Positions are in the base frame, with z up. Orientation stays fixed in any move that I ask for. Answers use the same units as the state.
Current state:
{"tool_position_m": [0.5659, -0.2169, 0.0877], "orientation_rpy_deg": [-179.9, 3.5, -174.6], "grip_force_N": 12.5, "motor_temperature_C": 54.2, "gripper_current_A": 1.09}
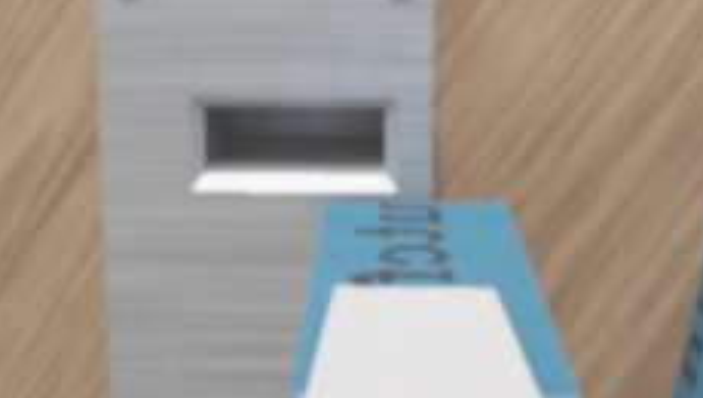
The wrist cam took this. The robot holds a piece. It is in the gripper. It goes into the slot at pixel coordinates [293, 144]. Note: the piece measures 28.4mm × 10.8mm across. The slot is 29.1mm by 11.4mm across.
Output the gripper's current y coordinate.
-0.2169
